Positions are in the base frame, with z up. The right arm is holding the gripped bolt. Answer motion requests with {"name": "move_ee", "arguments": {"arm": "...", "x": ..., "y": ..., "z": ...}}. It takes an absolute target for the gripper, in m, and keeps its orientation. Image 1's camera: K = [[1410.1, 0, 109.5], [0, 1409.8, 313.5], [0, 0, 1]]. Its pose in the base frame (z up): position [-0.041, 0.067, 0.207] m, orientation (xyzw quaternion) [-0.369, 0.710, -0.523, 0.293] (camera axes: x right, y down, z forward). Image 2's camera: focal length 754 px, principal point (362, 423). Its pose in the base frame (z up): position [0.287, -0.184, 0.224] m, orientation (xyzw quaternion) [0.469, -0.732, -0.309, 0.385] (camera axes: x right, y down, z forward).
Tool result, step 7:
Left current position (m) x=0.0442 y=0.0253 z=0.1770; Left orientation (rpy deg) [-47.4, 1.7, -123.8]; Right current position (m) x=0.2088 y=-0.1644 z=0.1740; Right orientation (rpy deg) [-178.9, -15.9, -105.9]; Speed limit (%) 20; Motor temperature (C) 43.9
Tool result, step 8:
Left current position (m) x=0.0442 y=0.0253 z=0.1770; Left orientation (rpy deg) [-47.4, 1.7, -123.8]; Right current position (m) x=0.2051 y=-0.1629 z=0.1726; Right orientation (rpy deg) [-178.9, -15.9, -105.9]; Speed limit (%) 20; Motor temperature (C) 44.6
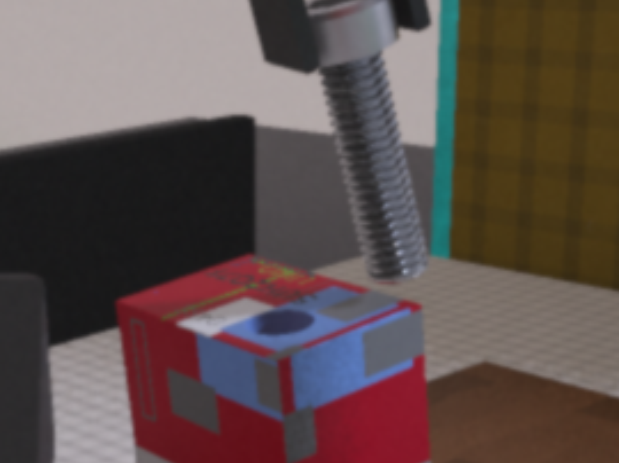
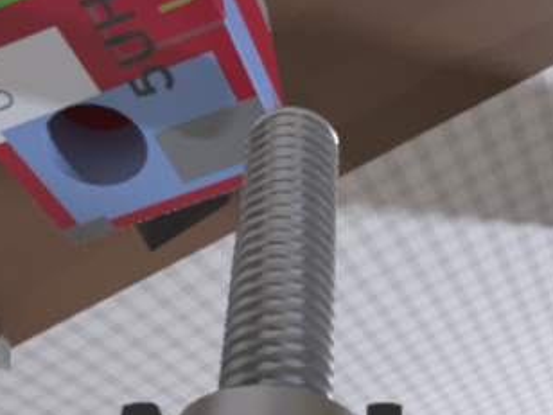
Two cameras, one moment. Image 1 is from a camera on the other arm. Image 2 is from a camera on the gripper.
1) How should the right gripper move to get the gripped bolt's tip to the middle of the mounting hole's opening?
{"name": "move_ee", "arguments": {"arm": "right", "x": 0.2134, "y": -0.1315, "z": 0.1634}}
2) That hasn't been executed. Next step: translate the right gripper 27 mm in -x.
{"name": "move_ee", "arguments": {"arm": "right", "x": 0.1781, "y": -0.1629, "z": 0.1726}}
